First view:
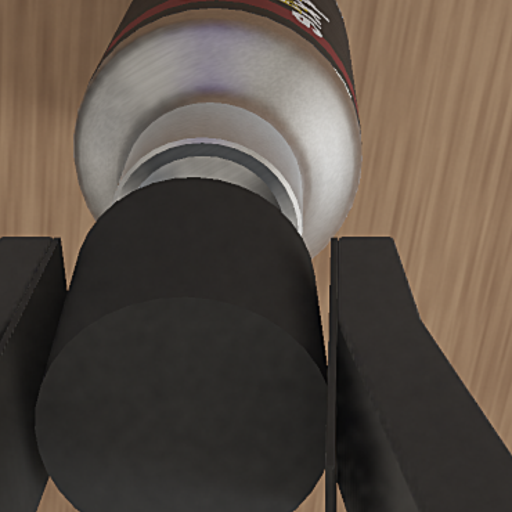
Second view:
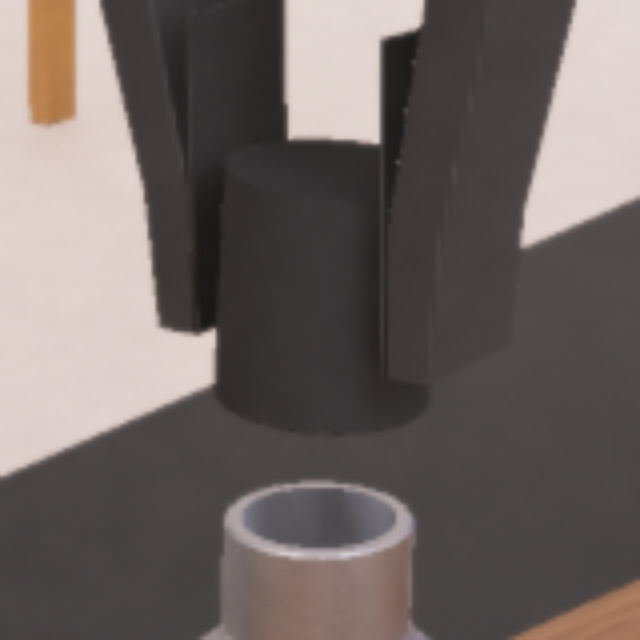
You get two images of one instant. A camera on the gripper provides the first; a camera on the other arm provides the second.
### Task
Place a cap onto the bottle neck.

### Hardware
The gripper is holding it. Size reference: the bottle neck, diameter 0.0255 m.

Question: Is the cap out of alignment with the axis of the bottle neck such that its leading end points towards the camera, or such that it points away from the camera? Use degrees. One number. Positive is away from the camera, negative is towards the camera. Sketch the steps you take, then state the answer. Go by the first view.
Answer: If it were straight, the cap would be seen about 27° from end-on
It's seen about 26° from end-on
Its back end leans 27 - 26 = 1° towards the camera, so its leading end points away from the camera
Answer: 1
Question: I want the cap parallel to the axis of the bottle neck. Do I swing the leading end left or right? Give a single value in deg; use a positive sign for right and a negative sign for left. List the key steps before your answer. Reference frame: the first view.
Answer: Leading end at (195, 289)
30 mm back along its center line: (186, 424)
If it were straight, that would be at (172, 426)
The difference has a component of 13.8 px right
At about 10.33 px/mm, that's 13.8 / 10.33 = 1.3 mm
Its back end leans asin(1.3 / 30) = 2° that way, so its leading end points left
Answer: 2
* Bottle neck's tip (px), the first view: (205, 231)
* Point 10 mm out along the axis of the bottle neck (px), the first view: (200, 263)
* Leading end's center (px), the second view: (321, 394)
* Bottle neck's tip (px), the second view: (319, 516)
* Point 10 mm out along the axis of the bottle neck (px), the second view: (320, 447)
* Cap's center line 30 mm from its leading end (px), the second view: (336, 177)
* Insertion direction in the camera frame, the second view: [-0.04, 0.96, 0.26]
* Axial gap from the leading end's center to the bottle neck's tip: 17.4 mm
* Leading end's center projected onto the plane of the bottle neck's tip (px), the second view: (319, 516)
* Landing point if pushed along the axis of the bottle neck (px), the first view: (205, 231)
